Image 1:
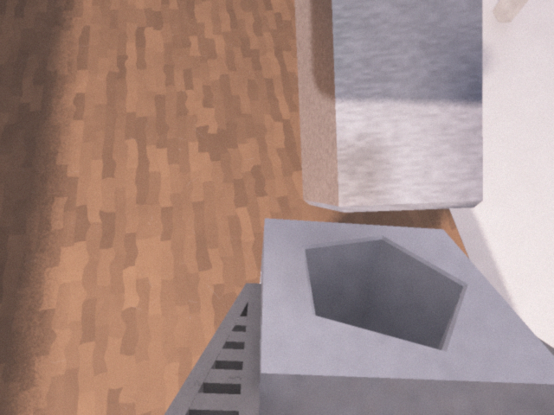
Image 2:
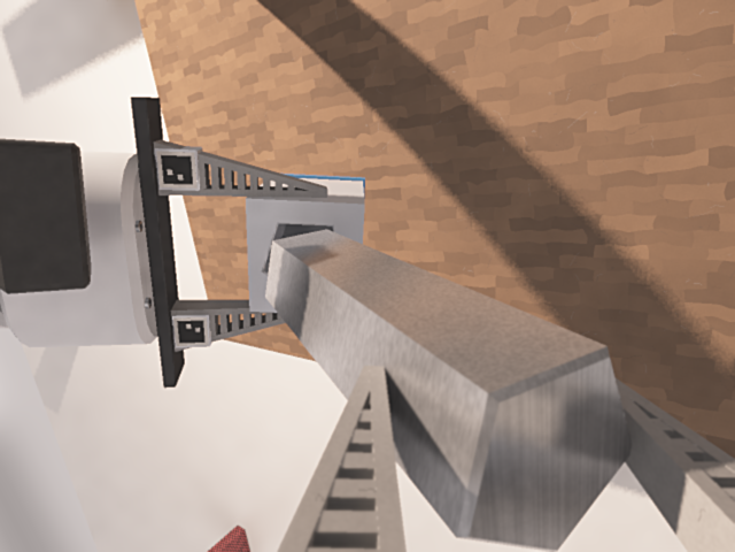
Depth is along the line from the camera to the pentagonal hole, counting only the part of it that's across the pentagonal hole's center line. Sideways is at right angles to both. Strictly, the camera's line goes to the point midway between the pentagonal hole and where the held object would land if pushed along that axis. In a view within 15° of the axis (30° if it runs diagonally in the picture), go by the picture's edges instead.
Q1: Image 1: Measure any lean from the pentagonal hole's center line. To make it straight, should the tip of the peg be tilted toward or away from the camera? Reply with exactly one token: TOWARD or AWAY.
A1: AWAY
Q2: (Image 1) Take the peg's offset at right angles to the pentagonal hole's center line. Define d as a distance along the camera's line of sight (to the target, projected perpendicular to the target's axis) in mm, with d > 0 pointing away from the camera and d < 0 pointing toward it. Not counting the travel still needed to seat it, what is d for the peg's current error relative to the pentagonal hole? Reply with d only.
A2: 1.6
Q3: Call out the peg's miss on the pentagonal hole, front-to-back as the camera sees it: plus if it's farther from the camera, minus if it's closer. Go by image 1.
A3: +1.6 mm
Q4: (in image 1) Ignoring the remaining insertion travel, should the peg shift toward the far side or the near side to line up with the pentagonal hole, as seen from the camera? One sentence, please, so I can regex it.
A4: It should shift toward the near side.
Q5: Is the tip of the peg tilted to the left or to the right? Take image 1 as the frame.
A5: The tip is tilted to the right.
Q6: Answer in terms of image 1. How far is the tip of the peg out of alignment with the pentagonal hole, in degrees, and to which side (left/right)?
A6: 15 degrees, right
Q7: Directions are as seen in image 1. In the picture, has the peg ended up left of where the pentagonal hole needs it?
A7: Yes
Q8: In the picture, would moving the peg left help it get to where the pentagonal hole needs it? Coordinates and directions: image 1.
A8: No
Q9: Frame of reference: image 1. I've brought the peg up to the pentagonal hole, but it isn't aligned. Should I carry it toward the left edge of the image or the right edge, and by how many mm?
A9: The right edge, 1.9 mm
